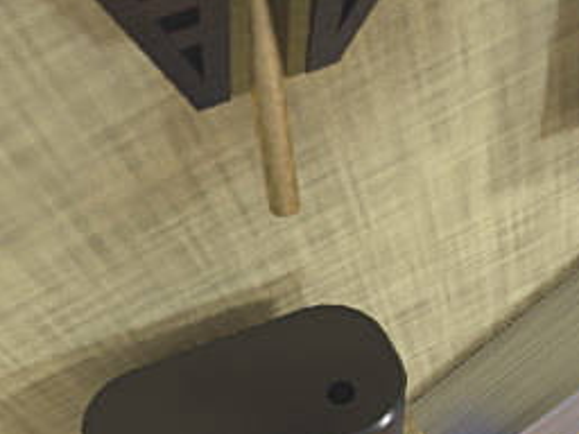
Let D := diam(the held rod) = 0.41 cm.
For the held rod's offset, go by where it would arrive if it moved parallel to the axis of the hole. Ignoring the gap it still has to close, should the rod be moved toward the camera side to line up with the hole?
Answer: Yes

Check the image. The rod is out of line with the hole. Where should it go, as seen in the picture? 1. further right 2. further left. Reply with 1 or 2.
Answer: 1

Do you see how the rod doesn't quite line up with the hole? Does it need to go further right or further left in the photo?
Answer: It needs to go further right.

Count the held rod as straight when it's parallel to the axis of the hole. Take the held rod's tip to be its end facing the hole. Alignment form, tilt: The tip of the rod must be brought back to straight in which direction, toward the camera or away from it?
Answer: The tip must be brought back 5.3° away from the camera.

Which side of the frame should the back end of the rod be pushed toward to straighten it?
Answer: Right
